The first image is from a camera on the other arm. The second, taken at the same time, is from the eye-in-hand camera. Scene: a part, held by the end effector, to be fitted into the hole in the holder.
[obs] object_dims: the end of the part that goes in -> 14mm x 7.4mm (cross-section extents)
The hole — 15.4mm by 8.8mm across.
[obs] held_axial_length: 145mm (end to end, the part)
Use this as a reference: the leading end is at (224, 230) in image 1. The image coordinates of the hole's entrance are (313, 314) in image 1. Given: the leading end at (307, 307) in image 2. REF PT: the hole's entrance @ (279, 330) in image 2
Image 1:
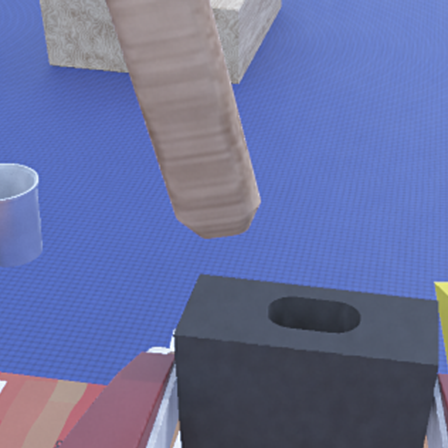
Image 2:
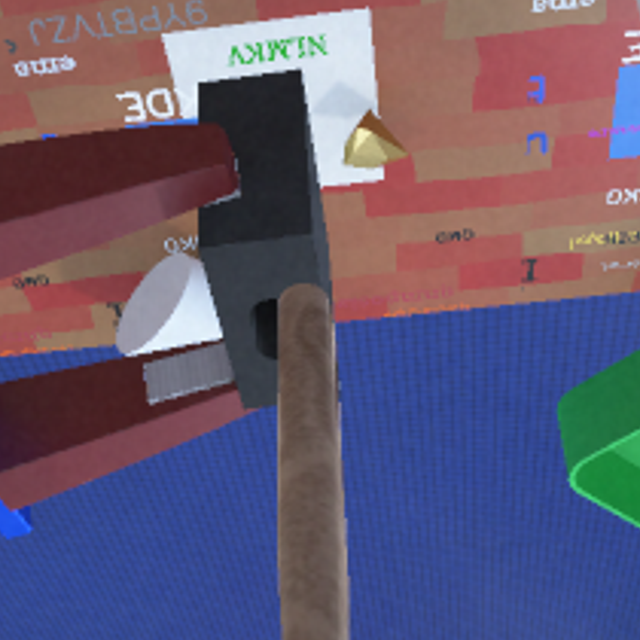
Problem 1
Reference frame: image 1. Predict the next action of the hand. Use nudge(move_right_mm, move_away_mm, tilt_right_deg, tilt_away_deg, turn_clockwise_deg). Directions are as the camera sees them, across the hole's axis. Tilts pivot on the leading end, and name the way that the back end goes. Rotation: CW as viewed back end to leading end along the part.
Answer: nudge(14.7, -8.6, 14, -2, 1)

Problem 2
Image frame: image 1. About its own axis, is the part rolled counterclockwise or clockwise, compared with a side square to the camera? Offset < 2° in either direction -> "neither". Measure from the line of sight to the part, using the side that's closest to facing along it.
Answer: Clockwise
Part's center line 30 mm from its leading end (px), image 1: (170, 43)
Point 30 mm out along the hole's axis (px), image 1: (324, 139)
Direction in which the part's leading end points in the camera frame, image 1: [0.19, 0.80, 0.58]
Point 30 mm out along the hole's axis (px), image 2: (285, 481)
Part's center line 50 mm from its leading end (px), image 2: (313, 548)
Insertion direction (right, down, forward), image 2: [-0.04, -0.84, 0.54]
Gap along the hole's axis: 0.0101 m
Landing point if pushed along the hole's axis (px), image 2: (304, 258)
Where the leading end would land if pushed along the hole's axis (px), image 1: (225, 282)

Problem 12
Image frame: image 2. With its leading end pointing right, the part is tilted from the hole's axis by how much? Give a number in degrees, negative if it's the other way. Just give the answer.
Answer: 1.4

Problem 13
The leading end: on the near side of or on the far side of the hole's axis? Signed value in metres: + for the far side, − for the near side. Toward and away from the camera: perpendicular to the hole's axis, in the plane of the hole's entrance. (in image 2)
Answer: -0.0164

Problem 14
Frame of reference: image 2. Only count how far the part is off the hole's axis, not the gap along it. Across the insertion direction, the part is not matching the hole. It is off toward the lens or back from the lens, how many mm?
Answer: Toward the lens, 16.4 mm.
